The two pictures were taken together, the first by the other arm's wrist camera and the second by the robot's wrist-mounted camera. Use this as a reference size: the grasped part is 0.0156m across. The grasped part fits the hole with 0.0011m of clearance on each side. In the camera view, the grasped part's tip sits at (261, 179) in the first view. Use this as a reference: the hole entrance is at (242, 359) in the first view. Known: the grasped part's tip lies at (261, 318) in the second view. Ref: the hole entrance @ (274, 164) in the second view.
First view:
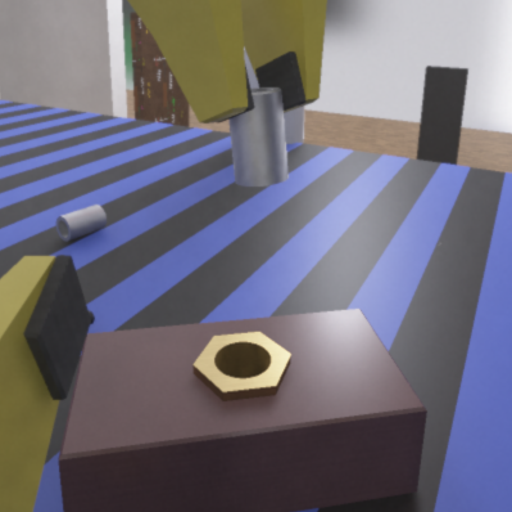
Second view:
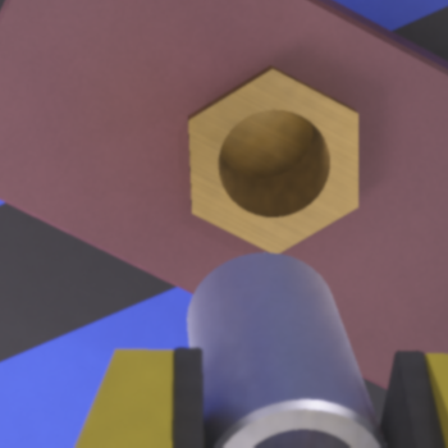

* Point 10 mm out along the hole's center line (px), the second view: (280, 182)
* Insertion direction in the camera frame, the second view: [0.00, -0.25, 0.97]
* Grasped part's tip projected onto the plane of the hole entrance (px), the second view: (234, 166)
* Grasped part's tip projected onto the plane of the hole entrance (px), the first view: (258, 351)

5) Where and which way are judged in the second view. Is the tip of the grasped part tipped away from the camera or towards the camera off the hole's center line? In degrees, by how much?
Towards, 7°
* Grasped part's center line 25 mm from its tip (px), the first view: (253, 93)
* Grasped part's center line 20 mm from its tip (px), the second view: (288, 439)
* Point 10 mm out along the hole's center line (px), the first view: (243, 331)

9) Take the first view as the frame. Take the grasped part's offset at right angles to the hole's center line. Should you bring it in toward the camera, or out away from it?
In toward the camera

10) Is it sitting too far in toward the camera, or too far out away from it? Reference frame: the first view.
Too far out away from it
